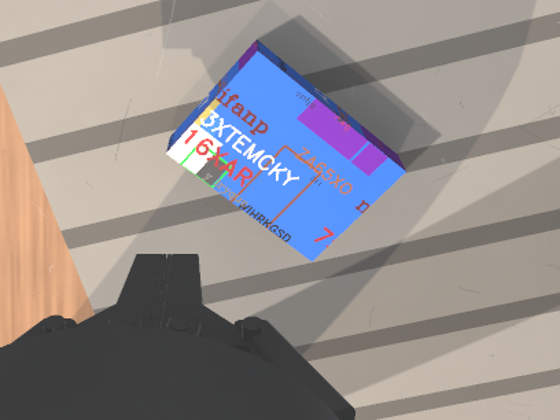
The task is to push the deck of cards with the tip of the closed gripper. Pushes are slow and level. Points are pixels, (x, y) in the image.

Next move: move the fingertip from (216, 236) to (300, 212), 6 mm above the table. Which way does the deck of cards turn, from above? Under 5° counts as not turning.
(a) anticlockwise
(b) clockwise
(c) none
a

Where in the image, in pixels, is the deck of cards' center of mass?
(285, 154)

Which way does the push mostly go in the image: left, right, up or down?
right
